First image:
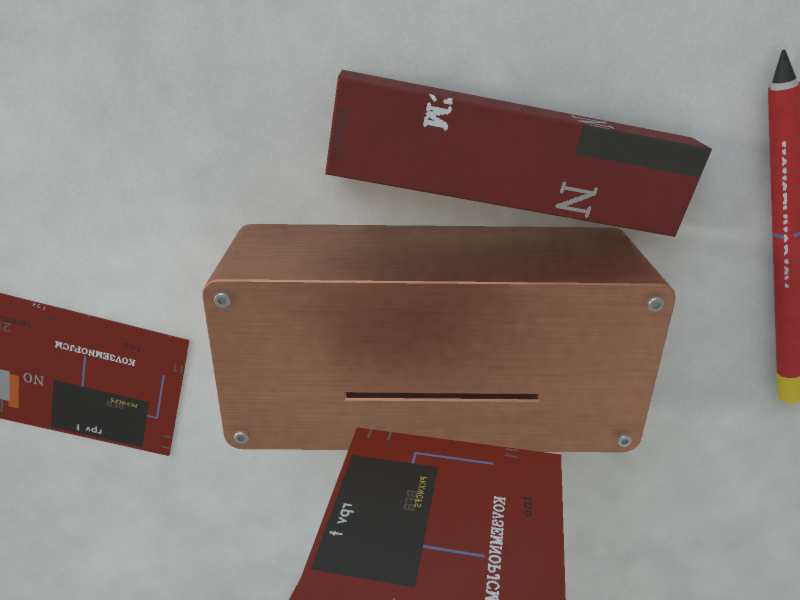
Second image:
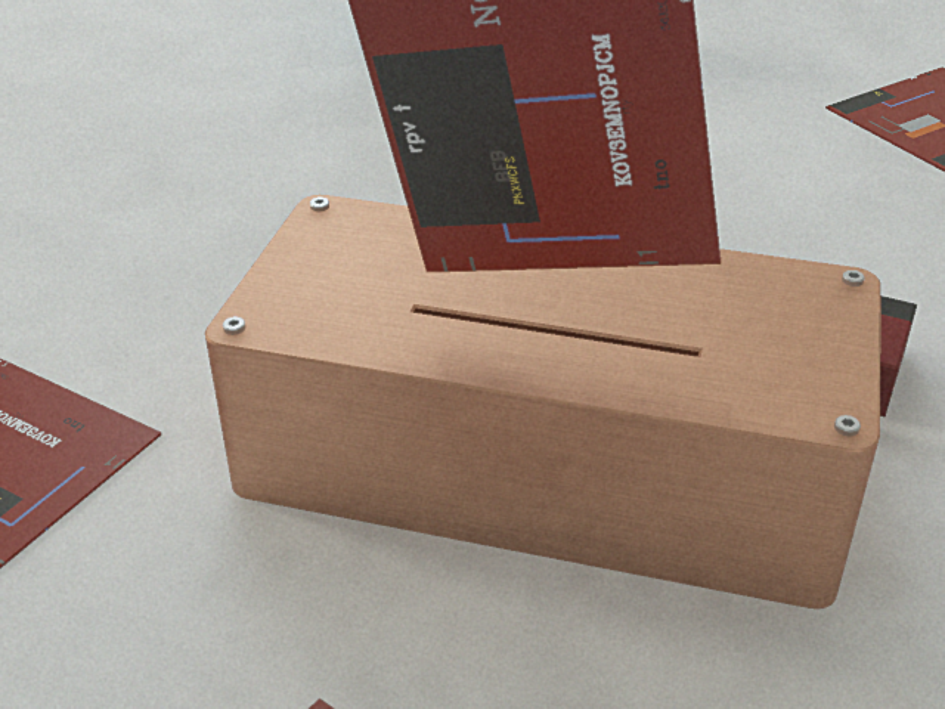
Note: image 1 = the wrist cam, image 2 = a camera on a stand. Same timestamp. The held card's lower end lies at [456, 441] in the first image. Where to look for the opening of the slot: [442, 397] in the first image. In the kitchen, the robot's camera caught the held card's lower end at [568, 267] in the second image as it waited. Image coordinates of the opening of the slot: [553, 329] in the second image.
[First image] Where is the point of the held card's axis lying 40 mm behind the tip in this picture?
[433, 574]
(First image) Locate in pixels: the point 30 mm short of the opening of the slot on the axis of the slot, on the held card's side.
[449, 471]
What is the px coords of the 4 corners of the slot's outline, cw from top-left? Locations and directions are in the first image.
[347, 393], [537, 395], [536, 400], [348, 398]
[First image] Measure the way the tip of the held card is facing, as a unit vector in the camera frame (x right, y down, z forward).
[0.20, -0.51, 0.84]
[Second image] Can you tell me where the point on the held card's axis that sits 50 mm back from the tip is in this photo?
[515, 5]
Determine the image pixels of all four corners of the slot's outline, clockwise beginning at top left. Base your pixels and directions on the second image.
[418, 306], [696, 348], [695, 354], [415, 311]
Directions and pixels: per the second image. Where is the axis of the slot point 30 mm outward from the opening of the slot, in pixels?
[559, 191]
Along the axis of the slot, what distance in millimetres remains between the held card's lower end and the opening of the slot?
16.1 mm
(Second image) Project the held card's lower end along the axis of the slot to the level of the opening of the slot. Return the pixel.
[564, 339]
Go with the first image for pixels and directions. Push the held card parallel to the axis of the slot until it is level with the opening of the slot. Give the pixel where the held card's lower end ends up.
[451, 403]
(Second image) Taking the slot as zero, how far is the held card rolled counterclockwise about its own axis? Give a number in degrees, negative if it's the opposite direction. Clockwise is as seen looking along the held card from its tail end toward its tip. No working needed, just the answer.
1
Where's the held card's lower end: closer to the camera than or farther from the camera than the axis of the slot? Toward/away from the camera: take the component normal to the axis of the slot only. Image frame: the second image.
Closer
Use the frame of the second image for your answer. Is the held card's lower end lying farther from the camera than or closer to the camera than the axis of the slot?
Closer
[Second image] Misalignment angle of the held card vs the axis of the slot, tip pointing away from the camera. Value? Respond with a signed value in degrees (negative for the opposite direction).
1
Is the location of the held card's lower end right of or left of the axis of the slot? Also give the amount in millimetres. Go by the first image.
Right, 2.4 mm
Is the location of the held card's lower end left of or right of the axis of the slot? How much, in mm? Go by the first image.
Right, 2.4 mm
